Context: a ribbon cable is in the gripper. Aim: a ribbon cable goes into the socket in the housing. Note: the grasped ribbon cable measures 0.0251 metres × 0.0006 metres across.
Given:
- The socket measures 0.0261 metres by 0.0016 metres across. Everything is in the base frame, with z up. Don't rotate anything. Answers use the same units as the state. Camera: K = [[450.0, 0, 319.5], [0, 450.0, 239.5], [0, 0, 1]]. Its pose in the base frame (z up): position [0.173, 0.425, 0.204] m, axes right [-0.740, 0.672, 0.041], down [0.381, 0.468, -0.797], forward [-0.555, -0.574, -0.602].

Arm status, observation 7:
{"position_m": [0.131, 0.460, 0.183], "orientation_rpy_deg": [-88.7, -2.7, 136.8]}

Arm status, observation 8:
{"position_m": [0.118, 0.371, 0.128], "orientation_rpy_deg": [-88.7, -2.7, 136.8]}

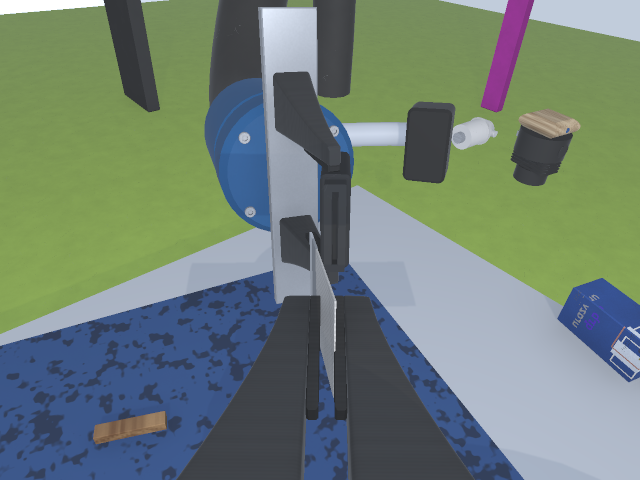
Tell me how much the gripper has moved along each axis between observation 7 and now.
[-0.013, -0.089, -0.055]
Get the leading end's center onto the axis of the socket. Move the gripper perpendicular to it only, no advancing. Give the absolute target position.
[0.114, 0.375, 0.128]
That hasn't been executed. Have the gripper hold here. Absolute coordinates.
[0.118, 0.371, 0.128]
